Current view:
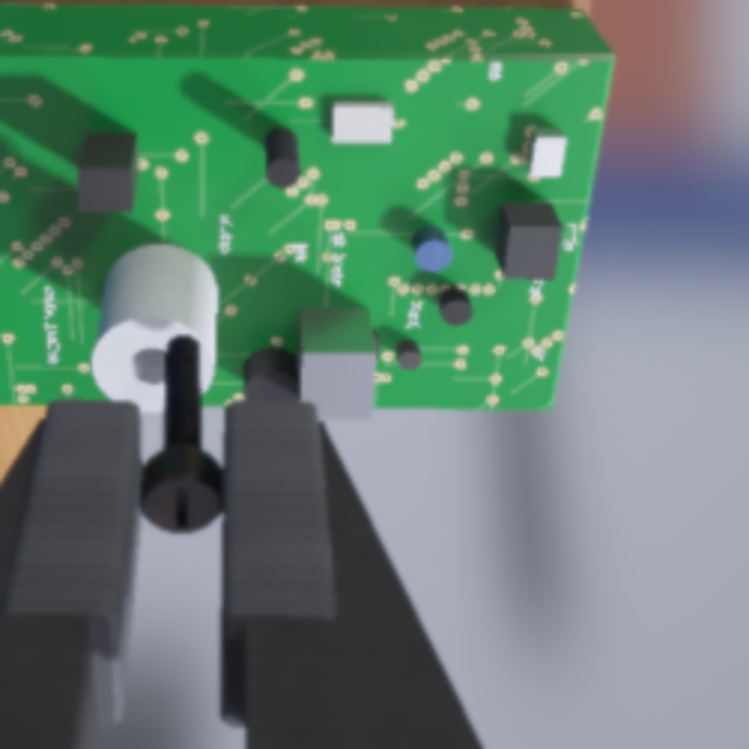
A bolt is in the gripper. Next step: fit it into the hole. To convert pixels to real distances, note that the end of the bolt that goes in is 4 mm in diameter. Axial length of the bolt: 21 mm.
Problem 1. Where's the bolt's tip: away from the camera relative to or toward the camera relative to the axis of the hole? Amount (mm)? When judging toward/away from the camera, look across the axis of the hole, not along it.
toward, 4.9 mm

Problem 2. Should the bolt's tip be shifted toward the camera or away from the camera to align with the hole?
away

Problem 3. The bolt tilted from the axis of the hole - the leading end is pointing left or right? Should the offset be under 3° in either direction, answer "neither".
neither

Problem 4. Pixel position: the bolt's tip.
(183, 347)

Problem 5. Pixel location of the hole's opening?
(153, 366)

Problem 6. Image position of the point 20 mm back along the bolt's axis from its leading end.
(182, 495)

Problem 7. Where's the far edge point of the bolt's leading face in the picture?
(181, 361)

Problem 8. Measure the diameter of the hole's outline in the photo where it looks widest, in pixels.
48 px

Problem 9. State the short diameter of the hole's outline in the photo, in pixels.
37 px

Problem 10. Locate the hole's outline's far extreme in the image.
(151, 384)

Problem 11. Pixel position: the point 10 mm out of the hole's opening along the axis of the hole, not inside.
(146, 433)

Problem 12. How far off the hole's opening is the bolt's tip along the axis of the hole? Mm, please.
2.2 mm

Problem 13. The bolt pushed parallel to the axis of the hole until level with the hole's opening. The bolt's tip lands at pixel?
(184, 333)

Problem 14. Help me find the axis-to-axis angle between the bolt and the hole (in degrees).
2°
